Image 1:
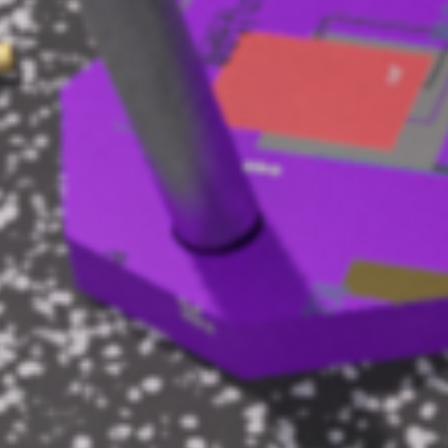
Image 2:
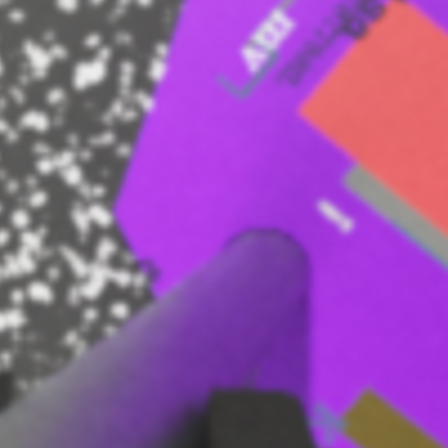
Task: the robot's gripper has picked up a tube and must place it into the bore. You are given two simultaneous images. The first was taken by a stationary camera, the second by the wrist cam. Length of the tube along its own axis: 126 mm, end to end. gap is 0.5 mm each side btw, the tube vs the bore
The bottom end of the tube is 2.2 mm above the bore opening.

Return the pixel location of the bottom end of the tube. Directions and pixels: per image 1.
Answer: (215, 212)

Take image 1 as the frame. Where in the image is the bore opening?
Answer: (218, 224)

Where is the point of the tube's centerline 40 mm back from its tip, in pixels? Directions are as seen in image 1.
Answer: (141, 34)

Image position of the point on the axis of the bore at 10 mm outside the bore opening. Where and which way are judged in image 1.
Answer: (209, 175)

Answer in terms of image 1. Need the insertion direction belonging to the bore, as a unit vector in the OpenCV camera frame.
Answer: [-0.01, 0.74, 0.67]

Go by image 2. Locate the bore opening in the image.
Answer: (262, 275)

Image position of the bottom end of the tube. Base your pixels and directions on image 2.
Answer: (263, 275)

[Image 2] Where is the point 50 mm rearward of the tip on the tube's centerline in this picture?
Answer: (206, 339)

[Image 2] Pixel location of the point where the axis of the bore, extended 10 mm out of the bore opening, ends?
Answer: (265, 281)

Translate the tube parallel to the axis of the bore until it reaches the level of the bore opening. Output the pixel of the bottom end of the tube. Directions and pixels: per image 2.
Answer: (262, 274)

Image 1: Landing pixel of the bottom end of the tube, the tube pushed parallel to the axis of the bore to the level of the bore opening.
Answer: (217, 223)

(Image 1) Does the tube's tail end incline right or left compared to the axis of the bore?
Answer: Left

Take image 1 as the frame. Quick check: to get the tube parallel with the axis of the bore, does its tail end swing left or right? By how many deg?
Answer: Right, 8.2°

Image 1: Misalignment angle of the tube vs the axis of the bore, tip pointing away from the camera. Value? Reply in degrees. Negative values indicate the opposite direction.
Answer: 5.4

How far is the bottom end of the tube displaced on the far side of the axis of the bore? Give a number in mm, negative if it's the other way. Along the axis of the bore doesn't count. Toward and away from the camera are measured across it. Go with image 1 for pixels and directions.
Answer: 0
